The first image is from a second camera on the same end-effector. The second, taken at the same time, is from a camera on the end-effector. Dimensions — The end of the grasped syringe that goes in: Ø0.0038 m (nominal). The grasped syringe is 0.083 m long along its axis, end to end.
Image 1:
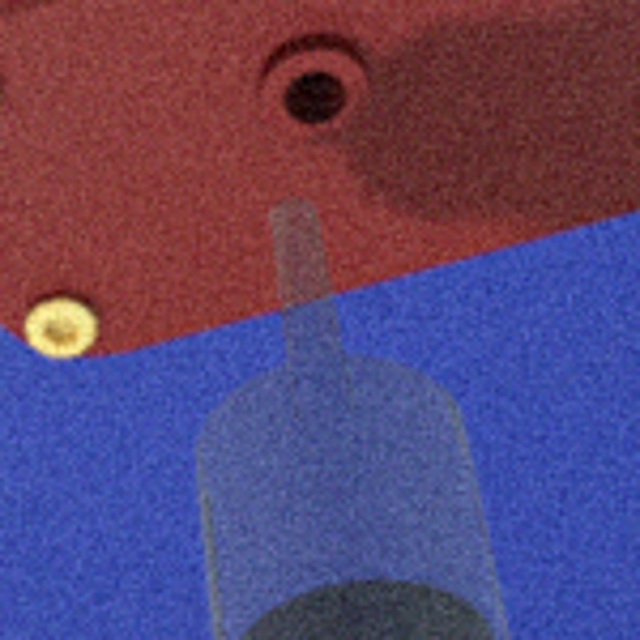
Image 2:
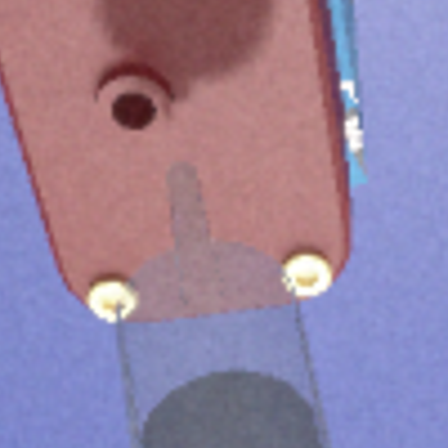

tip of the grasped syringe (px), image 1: (293, 213)
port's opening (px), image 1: (315, 98)
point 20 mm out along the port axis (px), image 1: (345, 269)
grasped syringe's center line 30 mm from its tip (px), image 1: (346, 555)
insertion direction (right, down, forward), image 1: [0.00, -0.62, 0.78]
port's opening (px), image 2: (133, 110)
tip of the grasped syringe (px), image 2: (180, 174)
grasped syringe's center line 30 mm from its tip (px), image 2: (218, 377)
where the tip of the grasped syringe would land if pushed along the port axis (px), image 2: (182, 133)
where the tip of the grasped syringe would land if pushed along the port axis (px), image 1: (285, 159)
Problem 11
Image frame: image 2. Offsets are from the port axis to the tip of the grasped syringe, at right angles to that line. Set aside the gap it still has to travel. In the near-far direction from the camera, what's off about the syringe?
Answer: It's too far from the camera.
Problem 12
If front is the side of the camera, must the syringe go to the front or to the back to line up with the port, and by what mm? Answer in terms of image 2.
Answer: To the front, 2.2 mm.
